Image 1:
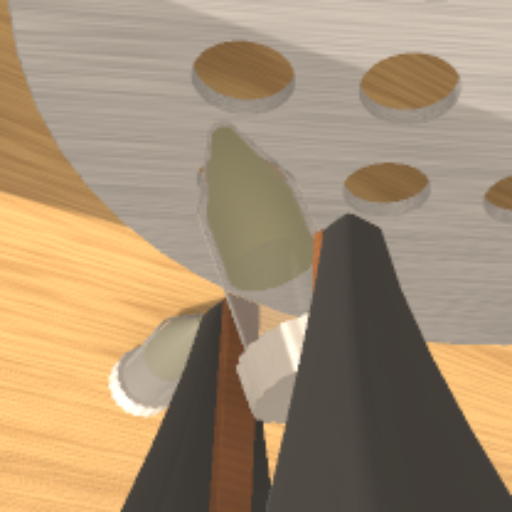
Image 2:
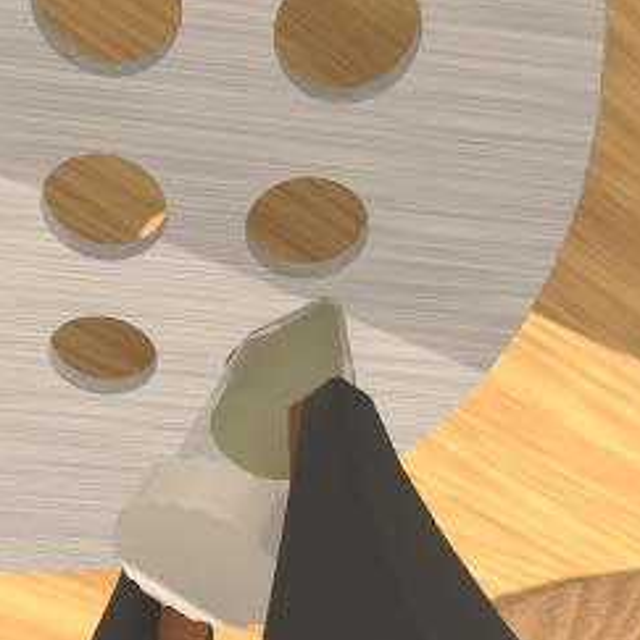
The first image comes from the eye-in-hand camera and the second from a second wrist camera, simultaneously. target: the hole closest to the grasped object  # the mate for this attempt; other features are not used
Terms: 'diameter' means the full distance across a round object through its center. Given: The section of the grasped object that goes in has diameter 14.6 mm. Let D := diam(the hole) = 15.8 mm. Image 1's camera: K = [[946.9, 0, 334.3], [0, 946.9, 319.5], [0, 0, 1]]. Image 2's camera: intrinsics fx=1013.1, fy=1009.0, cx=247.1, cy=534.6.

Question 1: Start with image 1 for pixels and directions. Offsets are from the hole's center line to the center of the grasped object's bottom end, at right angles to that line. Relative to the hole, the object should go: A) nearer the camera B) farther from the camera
B

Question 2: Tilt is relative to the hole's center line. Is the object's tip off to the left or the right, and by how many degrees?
The left, 21°

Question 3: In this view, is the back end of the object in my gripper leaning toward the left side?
No
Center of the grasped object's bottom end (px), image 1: [220, 129]
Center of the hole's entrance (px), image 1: [243, 79]
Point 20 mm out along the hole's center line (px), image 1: [236, 185]
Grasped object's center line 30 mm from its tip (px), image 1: [288, 304]
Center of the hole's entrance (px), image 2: [306, 231]
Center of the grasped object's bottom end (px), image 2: [329, 309]
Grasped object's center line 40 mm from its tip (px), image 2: [206, 549]
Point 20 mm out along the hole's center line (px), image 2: [312, 341]
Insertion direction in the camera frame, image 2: [0.00, -0.81, 0.58]
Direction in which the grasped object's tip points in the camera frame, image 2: [0.35, -0.72, 0.60]
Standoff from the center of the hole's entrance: 11.7 mm
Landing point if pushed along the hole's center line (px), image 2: [325, 246]
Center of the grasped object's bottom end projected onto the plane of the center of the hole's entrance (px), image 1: [224, 68]
